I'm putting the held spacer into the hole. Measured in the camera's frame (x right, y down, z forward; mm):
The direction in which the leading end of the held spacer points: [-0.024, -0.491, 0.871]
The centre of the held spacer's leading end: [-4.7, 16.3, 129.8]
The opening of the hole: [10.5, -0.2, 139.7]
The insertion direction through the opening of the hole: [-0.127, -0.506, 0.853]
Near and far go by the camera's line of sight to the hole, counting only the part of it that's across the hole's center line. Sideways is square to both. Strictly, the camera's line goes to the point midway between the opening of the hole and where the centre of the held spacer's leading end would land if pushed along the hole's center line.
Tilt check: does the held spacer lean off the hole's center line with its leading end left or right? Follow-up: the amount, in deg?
5° right

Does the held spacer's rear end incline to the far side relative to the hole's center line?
no

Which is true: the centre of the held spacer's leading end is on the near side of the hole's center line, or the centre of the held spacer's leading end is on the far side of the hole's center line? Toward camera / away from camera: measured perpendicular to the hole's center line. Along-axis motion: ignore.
far side

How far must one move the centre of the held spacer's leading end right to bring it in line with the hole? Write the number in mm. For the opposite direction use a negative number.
18.8
